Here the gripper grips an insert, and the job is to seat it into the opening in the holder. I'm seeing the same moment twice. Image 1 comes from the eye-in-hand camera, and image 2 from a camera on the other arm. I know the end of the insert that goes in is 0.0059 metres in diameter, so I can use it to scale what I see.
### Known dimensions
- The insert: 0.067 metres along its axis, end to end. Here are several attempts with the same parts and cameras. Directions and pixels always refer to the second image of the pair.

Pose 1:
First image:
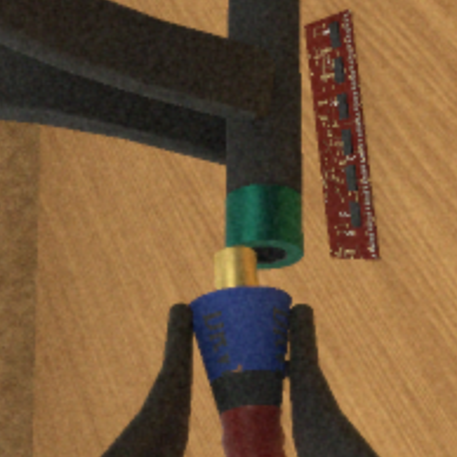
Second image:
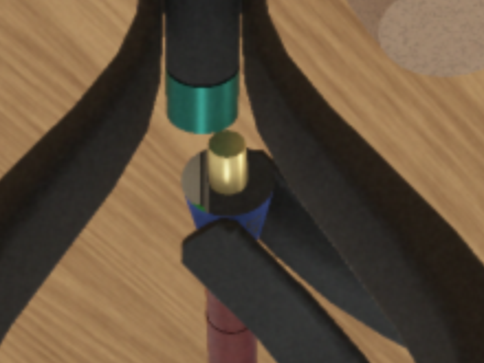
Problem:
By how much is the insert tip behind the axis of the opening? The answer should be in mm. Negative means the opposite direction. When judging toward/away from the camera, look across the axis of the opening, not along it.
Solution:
-5.4
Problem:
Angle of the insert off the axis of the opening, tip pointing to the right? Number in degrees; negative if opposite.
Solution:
-1.6
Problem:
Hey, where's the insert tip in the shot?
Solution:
(226, 143)

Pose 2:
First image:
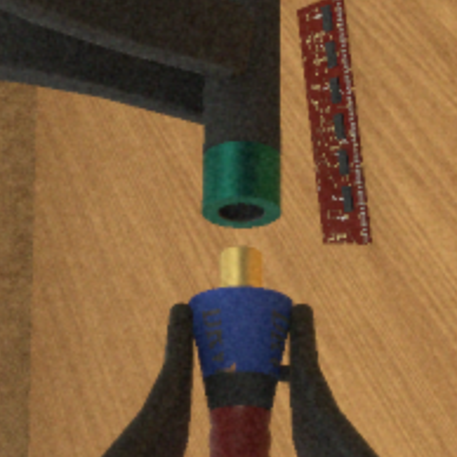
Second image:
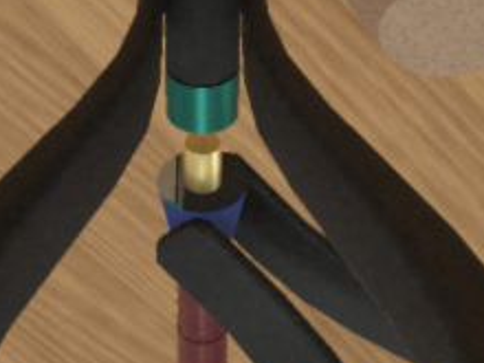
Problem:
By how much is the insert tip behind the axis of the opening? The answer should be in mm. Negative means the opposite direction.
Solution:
0.0
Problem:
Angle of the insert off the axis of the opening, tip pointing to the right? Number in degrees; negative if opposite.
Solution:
0.0
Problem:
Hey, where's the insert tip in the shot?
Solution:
(202, 142)

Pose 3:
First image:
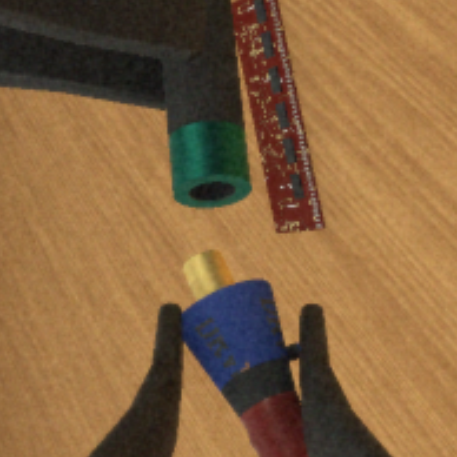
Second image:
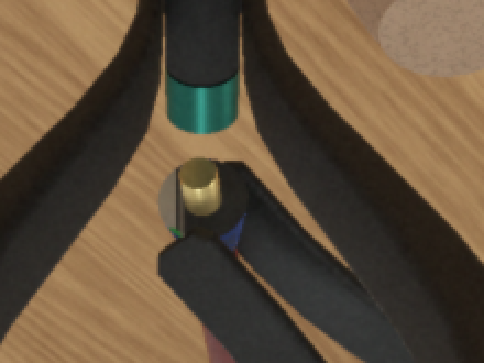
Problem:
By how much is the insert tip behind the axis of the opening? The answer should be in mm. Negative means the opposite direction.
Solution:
-2.3
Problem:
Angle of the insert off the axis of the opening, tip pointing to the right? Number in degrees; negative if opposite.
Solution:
-5.6
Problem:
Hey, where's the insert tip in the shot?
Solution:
(198, 173)

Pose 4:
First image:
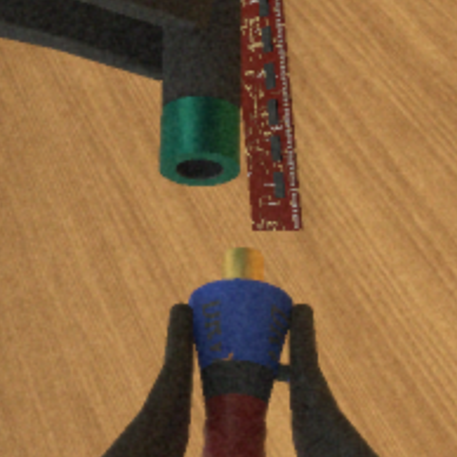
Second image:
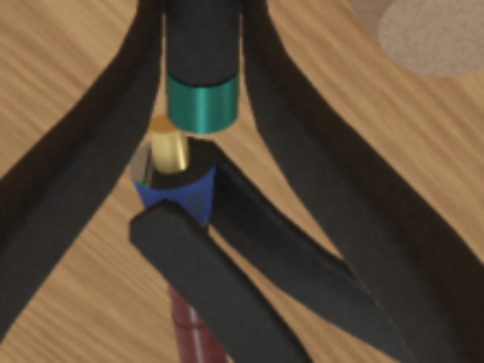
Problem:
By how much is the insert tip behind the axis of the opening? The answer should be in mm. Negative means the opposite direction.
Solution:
+8.6
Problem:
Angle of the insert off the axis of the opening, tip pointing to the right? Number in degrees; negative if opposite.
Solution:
-7.3
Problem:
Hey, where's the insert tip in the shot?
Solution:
(165, 123)
